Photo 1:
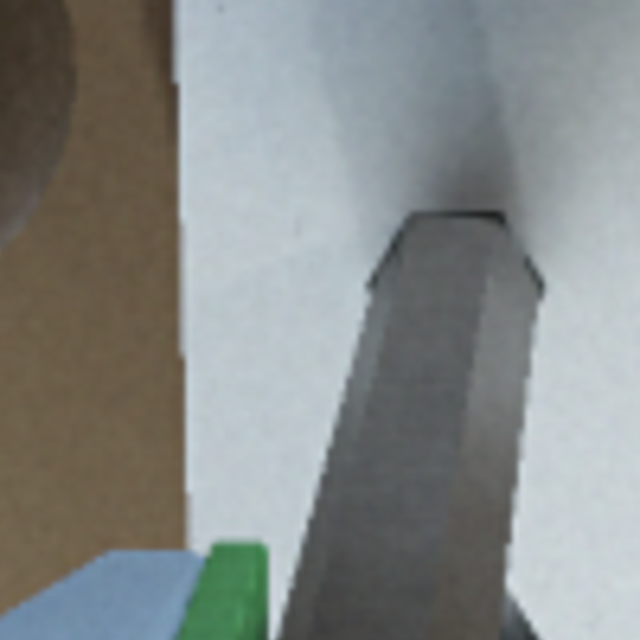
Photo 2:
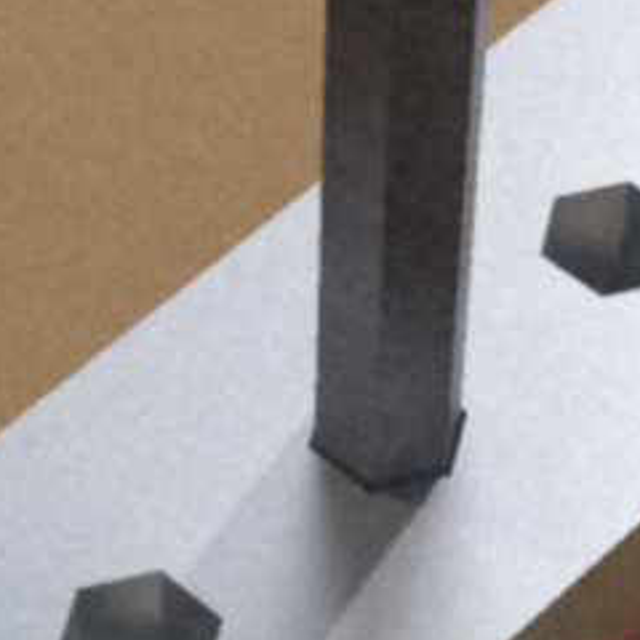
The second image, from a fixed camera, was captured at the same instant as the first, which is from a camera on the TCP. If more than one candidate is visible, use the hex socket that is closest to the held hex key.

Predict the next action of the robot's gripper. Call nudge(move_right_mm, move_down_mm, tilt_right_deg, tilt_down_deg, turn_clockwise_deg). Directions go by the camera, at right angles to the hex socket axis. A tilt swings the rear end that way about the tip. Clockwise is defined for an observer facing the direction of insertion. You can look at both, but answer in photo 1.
nudge(0.0, 0.1, 0, 0, 0)
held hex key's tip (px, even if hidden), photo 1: [456, 287]
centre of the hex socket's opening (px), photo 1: [456, 287]
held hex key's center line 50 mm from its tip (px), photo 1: [398, 582]
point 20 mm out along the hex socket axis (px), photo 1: [433, 387]
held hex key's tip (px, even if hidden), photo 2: [387, 428]
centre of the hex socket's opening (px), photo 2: [388, 429]
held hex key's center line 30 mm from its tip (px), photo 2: [405, 73]
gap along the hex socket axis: 0.2 mm
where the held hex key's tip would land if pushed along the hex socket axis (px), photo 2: [387, 430]
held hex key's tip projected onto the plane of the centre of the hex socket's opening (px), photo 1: [456, 286]
